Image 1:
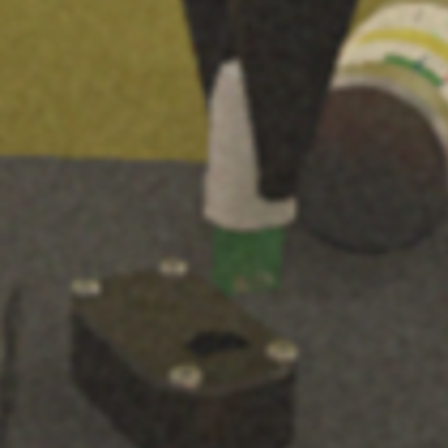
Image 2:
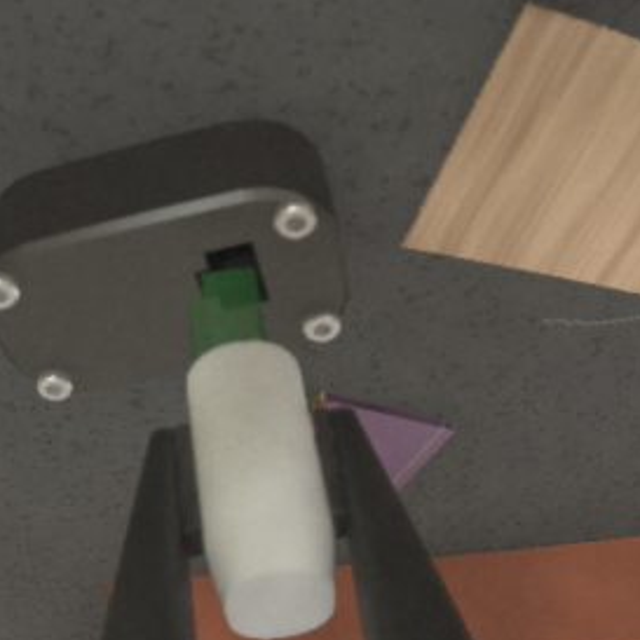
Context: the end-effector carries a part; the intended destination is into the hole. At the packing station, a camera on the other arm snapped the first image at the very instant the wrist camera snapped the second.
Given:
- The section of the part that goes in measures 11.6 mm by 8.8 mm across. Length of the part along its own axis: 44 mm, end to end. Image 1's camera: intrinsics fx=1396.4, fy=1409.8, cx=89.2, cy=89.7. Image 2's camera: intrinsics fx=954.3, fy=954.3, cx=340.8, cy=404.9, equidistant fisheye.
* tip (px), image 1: (245, 285)
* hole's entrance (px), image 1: (216, 344)
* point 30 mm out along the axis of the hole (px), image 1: (220, 201)
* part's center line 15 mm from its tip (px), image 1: (249, 215)
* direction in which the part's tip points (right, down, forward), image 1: [-0.03, 0.95, 0.32]
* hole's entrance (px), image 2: (237, 277)
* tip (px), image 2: (231, 301)
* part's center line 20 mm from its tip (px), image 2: (249, 420)
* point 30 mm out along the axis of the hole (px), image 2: (256, 446)
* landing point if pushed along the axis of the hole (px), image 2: (225, 245)
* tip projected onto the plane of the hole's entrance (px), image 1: (243, 337)

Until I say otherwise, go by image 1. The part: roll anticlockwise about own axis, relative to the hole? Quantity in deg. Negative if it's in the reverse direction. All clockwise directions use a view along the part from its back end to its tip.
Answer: -8

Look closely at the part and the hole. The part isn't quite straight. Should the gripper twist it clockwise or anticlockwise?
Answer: anticlockwise

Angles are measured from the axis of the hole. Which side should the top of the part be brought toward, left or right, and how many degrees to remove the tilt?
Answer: Left, 2°

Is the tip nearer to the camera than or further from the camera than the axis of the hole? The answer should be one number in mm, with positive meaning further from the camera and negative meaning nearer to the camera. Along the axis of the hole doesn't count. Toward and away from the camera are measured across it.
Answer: +3.5

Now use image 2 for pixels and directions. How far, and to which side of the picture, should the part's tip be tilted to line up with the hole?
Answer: 2° to the right

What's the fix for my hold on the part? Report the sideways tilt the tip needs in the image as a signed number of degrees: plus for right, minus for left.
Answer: 2°
